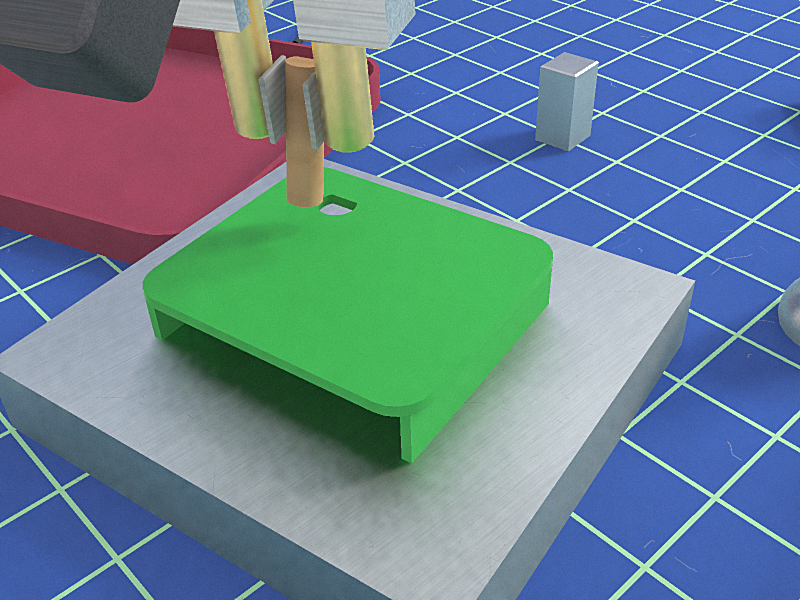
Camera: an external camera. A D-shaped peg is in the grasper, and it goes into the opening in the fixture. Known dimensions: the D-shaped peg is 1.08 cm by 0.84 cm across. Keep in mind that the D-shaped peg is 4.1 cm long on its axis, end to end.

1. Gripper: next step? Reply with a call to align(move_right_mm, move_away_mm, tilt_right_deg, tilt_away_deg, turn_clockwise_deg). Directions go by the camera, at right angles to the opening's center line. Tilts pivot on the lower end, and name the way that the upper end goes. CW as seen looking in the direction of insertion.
align(9.5, 8.7, -6, -7, 14)
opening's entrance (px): (337, 204)
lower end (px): (304, 199)
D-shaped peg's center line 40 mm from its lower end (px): (305, 65)
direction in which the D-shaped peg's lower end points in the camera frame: [-0.06, 0.86, 0.51]
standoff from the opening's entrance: 8.1 mm
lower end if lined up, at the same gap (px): (335, 181)
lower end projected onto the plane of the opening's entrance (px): (307, 222)
